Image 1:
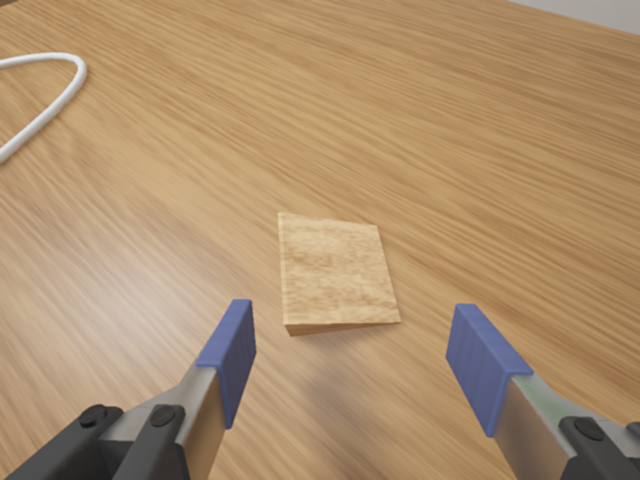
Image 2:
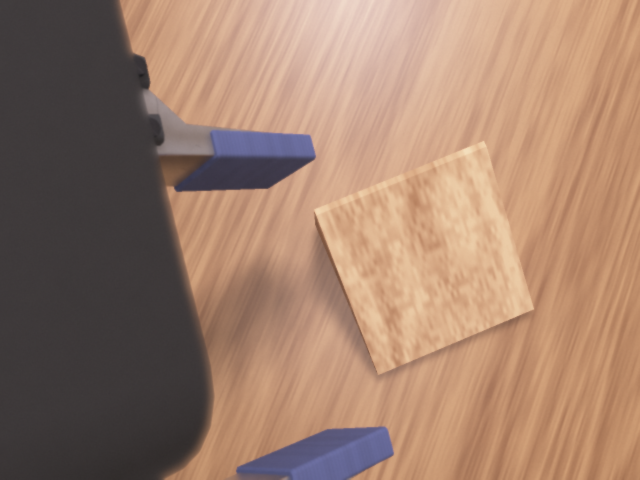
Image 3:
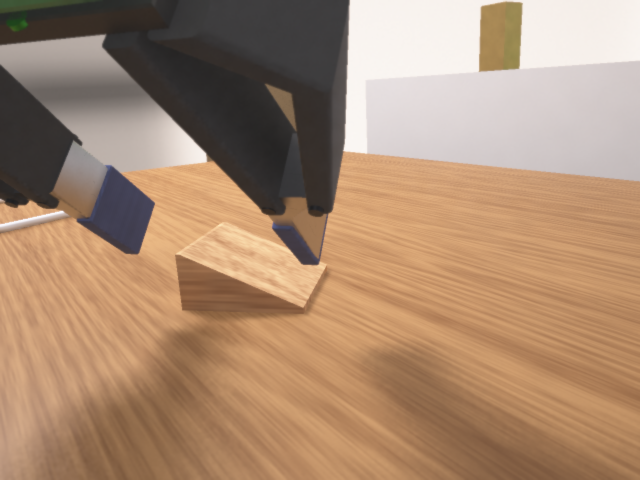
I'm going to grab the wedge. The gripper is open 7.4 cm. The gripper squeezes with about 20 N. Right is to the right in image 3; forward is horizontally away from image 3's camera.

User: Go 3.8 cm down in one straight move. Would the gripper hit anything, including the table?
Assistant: Yes
